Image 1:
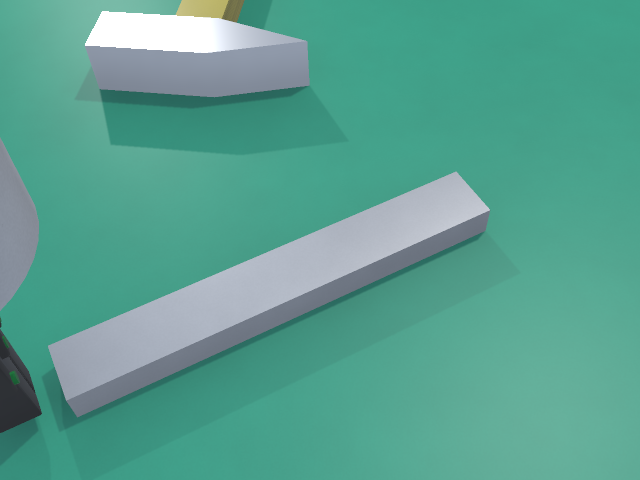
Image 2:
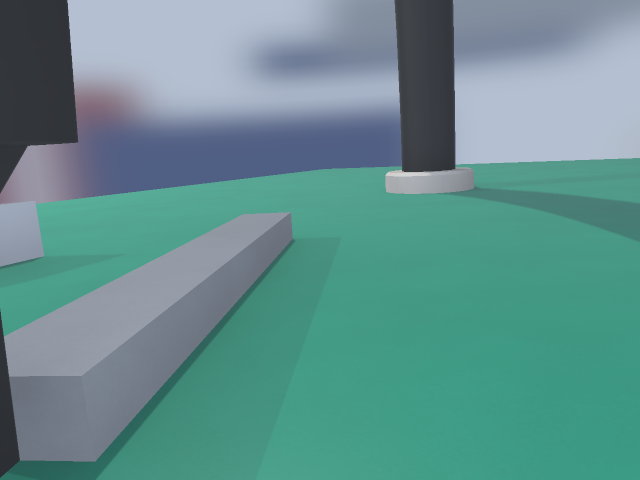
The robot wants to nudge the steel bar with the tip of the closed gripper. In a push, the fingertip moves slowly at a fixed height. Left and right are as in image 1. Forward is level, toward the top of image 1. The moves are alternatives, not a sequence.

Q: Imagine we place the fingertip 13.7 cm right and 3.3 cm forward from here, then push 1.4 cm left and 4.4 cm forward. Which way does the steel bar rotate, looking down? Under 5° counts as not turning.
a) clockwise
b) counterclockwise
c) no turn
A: b

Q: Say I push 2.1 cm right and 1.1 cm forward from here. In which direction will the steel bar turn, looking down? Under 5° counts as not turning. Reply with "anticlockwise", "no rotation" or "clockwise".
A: no rotation

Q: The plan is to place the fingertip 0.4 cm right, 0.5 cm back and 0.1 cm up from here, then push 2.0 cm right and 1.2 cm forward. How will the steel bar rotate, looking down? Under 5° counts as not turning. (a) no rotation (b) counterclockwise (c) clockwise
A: a

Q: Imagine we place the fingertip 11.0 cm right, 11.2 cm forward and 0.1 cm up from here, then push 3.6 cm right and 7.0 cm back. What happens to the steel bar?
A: It slides, and turns clockwise by about 30° (seen from above).

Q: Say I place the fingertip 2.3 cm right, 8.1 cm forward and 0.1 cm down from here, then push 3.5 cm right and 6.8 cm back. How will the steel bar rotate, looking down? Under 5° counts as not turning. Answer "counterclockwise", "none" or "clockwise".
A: counterclockwise

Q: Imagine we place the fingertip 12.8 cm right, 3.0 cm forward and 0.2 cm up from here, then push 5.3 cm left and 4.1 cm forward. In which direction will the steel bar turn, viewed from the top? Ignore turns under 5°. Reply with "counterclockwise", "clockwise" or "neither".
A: neither

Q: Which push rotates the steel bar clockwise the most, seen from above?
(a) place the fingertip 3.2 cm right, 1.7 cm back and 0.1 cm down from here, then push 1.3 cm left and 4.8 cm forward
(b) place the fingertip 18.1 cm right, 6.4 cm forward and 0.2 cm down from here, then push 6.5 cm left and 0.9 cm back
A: (a)

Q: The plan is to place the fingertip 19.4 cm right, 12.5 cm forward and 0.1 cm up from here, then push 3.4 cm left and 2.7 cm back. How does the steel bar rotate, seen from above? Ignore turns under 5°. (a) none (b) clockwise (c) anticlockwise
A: a

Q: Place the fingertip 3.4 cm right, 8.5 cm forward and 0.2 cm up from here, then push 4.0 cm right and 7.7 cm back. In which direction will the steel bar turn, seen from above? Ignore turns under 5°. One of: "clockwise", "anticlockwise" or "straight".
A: anticlockwise

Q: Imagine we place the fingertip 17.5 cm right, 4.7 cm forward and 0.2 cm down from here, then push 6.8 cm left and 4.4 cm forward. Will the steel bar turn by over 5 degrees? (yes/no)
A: yes

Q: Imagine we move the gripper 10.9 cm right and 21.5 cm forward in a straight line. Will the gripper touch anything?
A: Yes
